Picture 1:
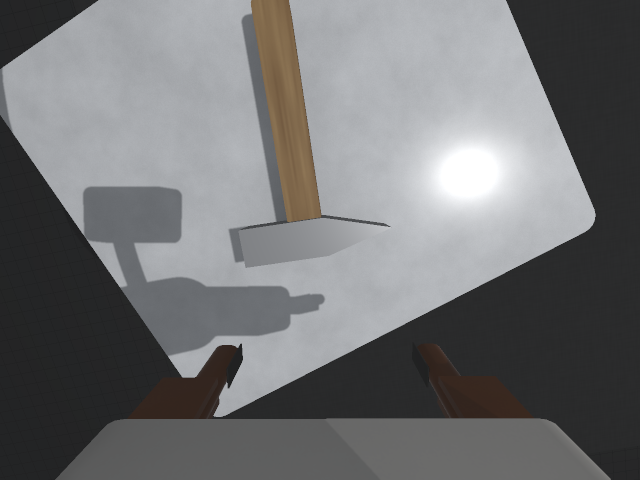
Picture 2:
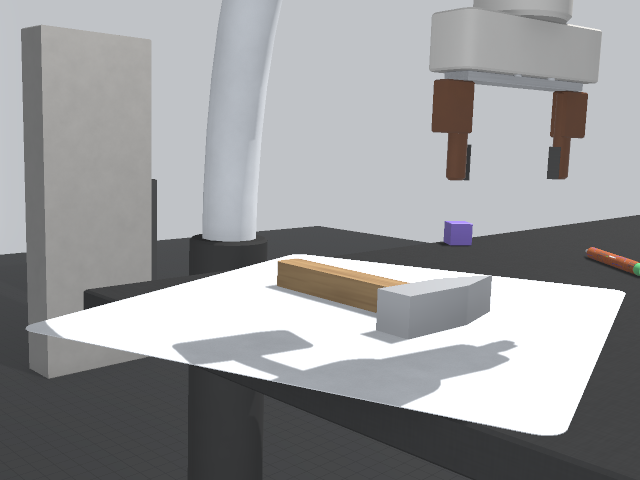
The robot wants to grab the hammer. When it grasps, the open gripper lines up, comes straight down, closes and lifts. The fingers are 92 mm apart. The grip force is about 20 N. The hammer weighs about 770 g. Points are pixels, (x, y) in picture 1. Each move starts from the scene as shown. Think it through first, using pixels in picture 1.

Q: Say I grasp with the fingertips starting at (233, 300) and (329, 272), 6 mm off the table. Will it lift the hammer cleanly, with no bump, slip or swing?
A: Way in: clear.
Between the pads: nothing. They close 15 mm to the side of it.
Answer: No

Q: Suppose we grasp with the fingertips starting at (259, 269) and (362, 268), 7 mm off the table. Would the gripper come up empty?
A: Way in: clear.
Between the pads: nothing. They close 4 mm to the side of it.
Answer: Yes.
